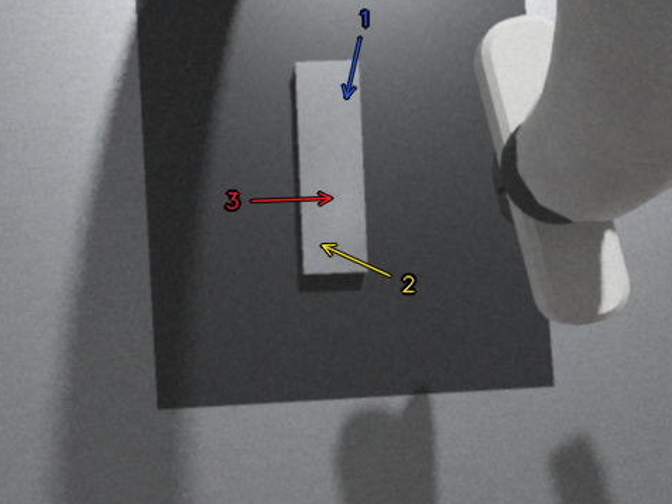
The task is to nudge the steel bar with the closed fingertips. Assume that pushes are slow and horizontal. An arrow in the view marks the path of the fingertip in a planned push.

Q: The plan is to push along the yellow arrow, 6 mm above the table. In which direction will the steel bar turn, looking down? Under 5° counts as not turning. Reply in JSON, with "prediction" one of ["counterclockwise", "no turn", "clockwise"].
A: {"prediction": "clockwise"}
